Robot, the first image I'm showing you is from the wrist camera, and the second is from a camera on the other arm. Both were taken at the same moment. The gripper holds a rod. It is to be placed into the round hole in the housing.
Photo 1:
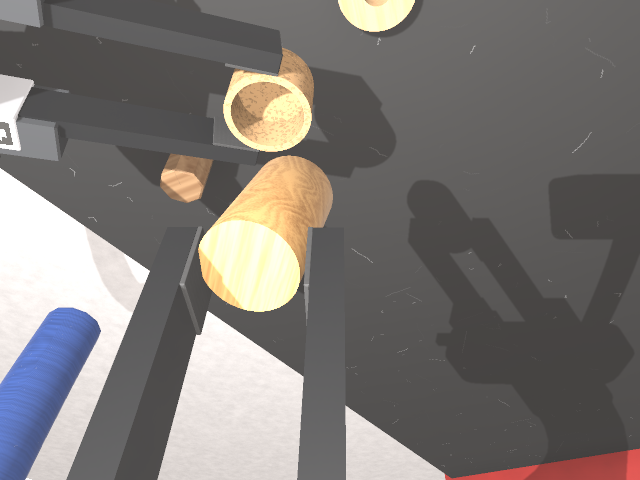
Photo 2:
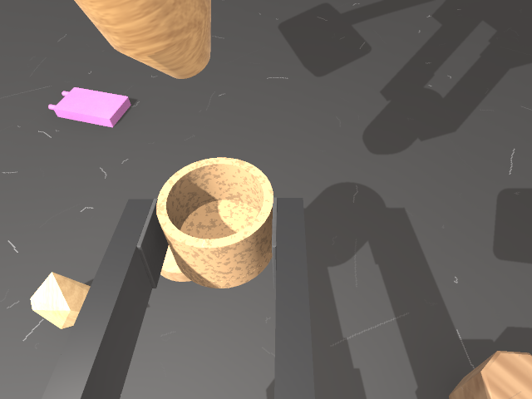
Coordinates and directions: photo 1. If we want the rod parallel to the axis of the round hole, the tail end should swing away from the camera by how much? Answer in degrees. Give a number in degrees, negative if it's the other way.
+15
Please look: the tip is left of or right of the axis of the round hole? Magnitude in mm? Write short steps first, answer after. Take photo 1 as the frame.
Tip at (304, 176), round hole at (267, 115)
Gap along the axis ≈ 40.4 mm
Pushed straight in, it lands at (309, 119)
Its miss has a component of 41.7 px right
Scale that way ≈ 2.24 px/mm
Offset = 41.7 / 2.24 = 18.6 mm
=> 18.6 mm right
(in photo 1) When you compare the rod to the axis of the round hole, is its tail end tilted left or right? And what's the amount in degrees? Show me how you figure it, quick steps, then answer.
Tip at (304, 176)
50 mm back along its center line: (266, 237)
If it were straight, that would be at (295, 276)
The difference has a component of 34.2 px left
At about 3.22 px/mm, that's 34.2 / 3.22 = 10.6 mm
Its tail end leans asin(10.6 / 50) = 12° that way, so its tip points right
=> 12° left
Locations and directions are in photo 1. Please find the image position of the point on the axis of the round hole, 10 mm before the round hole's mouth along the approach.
(265, 128)
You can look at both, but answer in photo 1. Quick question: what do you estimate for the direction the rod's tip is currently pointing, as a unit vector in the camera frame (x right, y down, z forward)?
[0.20, -0.48, 0.85]
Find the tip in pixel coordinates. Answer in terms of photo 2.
(188, 60)
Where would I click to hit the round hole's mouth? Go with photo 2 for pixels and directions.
(215, 198)
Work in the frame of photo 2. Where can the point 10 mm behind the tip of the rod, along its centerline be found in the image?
(171, 33)
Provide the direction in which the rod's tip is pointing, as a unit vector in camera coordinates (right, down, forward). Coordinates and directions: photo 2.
[0.28, 0.41, 0.87]
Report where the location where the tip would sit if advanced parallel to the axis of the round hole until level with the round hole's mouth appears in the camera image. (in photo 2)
(209, 160)
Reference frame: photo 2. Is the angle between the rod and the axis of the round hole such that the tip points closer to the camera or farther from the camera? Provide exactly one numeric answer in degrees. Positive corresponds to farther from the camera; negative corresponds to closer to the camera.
+10
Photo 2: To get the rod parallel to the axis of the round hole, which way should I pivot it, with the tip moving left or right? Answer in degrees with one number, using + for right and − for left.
-17
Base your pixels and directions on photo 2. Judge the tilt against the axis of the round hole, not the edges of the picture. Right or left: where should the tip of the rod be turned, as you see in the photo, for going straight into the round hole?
left
